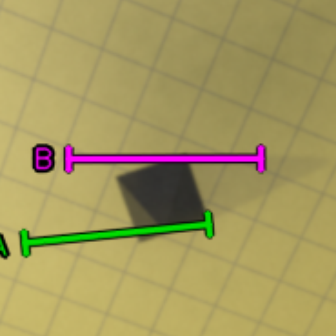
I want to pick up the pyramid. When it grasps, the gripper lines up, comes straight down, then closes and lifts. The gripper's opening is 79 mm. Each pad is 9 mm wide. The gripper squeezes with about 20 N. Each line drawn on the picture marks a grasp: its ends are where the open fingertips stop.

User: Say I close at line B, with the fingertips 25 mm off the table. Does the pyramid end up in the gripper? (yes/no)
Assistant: no
